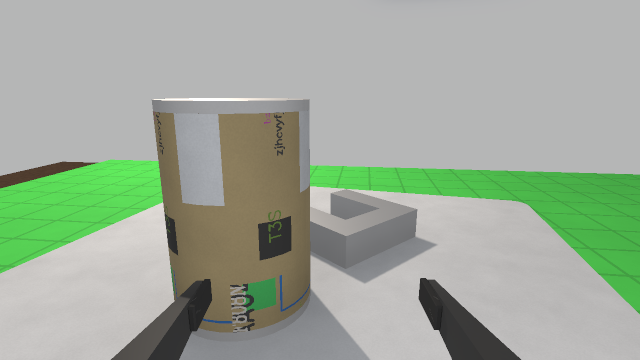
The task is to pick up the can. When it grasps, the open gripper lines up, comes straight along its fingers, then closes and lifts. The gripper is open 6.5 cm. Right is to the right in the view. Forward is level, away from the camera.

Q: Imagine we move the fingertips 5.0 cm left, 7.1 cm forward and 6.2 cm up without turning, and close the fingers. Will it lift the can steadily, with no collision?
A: No

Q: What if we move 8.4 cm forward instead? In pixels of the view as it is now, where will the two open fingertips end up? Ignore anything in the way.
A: (258, 204) and (376, 204)

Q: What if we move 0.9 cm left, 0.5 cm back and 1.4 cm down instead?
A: (181, 338) and (391, 336)

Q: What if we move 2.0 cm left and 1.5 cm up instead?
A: (141, 245) and (356, 244)

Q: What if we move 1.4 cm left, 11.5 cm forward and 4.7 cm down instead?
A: (247, 257) and (344, 256)

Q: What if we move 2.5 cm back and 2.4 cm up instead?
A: (169, 255) and (457, 254)

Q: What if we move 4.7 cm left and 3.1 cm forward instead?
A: (116, 246) and (279, 246)

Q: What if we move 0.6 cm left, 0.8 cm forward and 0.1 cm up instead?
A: (200, 274) and (394, 273)
